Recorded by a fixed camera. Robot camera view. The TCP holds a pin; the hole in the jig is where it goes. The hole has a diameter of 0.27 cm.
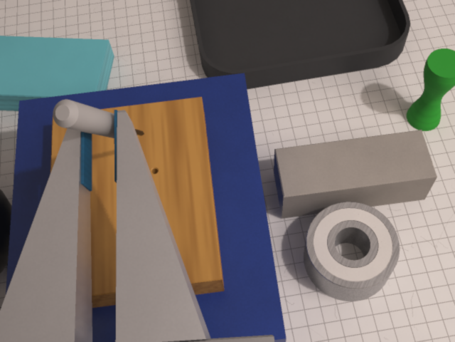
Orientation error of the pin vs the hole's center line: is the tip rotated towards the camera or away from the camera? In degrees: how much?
away, 21 degrees
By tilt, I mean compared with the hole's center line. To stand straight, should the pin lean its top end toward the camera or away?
away
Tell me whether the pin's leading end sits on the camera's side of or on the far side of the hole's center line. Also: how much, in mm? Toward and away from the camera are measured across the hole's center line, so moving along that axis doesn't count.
far side, 4 mm
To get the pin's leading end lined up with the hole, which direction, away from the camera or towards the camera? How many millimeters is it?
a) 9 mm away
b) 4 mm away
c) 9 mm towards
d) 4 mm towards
d
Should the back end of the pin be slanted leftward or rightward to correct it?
It should be slanted rightward.
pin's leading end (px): [144, 133]
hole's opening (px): [154, 170]
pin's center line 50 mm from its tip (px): [88, 119]
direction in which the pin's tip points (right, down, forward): [0.23, 0.03, 0.97]
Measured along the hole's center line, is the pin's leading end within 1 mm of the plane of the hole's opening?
no
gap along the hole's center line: 24 mm
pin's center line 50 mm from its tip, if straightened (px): [118, 56]
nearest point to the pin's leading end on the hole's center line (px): [145, 143]
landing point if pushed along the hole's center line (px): [153, 162]
